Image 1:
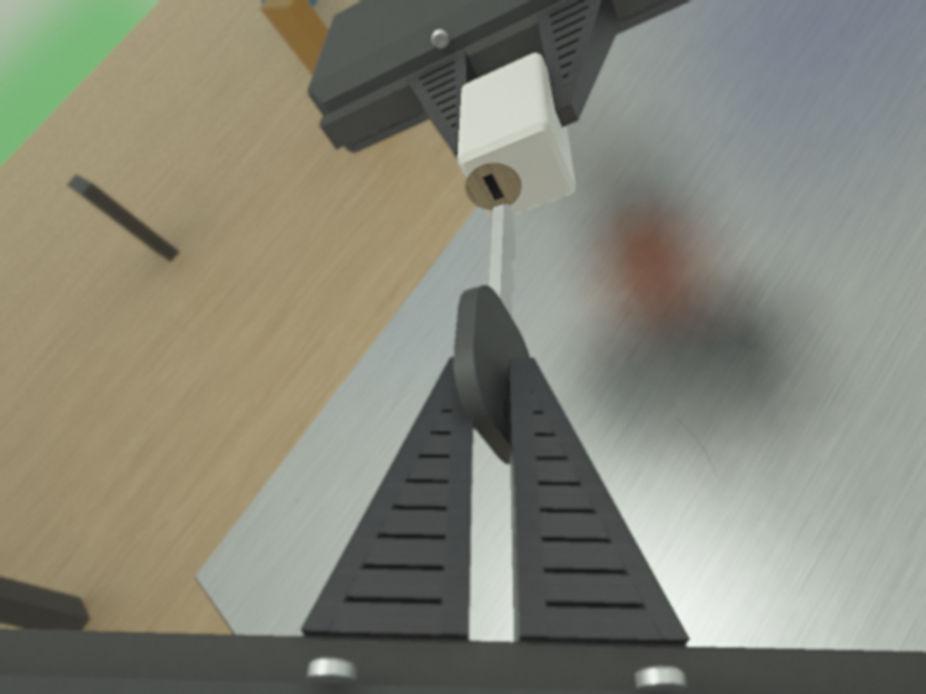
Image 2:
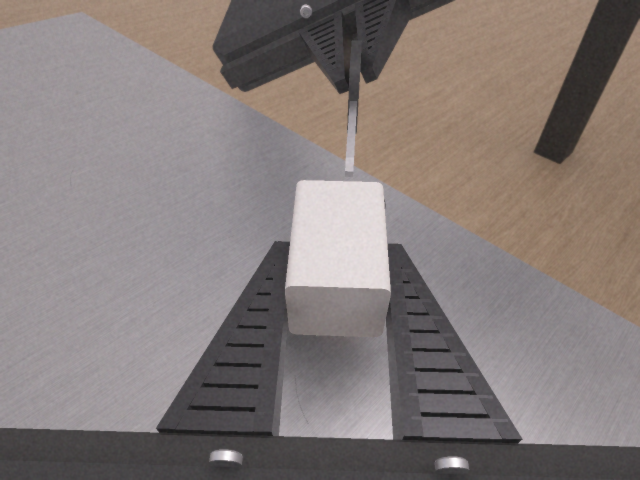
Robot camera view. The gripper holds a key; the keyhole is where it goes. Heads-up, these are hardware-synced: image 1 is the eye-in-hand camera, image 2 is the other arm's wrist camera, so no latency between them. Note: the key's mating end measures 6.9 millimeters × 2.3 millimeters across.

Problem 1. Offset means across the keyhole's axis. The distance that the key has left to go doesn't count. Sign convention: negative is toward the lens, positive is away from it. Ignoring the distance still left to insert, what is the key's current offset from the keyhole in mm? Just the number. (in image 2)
-1.3
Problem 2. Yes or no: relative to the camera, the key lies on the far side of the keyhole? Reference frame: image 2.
No
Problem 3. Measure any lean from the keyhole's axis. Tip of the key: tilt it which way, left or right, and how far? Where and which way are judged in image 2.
2.3° to the right
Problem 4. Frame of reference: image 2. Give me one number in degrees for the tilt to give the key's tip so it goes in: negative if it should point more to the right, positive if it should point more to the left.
-2.3°
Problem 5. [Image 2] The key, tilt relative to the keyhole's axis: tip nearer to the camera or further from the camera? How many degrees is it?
0.2° nearer
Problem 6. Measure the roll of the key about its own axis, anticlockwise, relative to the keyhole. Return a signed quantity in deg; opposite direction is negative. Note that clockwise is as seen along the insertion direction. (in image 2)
-0.7
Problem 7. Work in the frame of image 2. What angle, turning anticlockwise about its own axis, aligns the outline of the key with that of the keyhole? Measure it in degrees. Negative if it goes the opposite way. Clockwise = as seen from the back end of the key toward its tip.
0.7
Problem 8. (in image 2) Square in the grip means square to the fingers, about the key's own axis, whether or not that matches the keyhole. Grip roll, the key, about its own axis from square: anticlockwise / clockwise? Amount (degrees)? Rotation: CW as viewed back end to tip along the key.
24.9° anticlockwise
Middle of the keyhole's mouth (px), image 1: (493, 187)
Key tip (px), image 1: (505, 209)
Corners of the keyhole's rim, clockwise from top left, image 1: (481, 177), (492, 172), (504, 197), (494, 201)
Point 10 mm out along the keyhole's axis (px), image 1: (493, 214)
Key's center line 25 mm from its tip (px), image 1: (502, 293)
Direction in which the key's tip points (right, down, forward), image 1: [0.06, -0.76, 0.64]
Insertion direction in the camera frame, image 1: [0.03, -0.75, 0.66]
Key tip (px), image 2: (349, 174)
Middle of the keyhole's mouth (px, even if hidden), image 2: (361, 206)
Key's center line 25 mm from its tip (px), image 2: (352, 121)
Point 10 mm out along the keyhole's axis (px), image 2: (360, 180)
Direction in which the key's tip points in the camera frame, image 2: [-0.08, 0.76, -0.65]
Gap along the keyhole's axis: 11.4 mm
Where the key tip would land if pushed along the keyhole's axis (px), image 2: (349, 203)
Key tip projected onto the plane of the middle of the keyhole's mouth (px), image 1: (504, 178)
